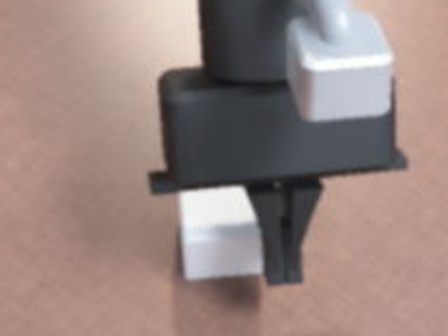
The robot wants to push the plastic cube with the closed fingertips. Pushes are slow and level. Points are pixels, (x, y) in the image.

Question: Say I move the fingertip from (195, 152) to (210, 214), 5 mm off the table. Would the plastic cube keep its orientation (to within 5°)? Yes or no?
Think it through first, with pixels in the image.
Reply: In the image, it goes mostly down.
The center of mass is at (220, 224). Projected to the push's height, it's at (219, 238).
The push's line passes through the center of mass.
Pushing down, through the center of mass, slides it with almost no turn.
Answer: Yes
